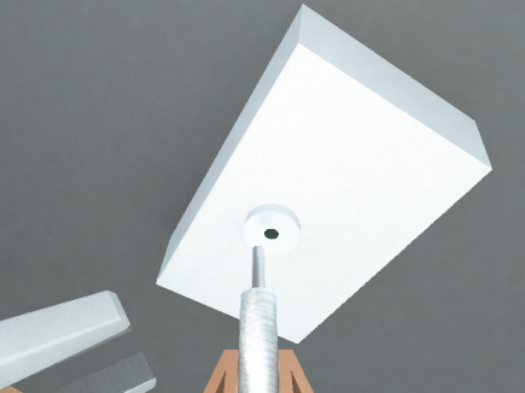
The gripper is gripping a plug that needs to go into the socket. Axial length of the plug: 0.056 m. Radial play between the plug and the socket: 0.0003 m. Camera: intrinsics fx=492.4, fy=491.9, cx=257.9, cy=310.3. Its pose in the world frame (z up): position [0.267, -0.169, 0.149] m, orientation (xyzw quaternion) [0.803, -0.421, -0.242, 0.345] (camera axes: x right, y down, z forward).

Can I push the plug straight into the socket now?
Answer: No. Tilt the plug's tail end 6° left and 9° toward the camera, pivoting on its tip. Move the plug 3.4 mm right and 0.6 mm toward the camera. Then slide it straight in.
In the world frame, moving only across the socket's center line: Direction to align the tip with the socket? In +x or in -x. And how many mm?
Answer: 2.1 mm +x
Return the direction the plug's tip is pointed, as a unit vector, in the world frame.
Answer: [0.09, 0.17, -0.98]
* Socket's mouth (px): (271, 233)
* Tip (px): (258, 248)
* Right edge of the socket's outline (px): (278, 234)
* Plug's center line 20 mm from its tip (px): (258, 303)
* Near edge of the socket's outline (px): (272, 228)
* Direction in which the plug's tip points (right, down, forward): [0.00, -0.86, 0.52]
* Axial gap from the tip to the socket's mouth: 6.6 mm
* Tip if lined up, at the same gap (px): (269, 248)
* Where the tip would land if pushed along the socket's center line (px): (260, 233)
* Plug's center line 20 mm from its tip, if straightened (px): (251, 296)
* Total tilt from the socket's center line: 11°
